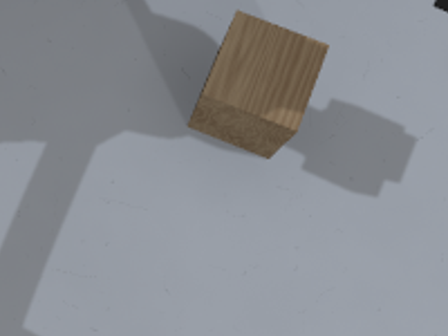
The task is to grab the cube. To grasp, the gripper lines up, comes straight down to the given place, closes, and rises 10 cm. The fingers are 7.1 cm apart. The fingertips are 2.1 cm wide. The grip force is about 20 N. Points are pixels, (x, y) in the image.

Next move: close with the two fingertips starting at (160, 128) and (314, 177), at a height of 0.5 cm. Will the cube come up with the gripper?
Yes.
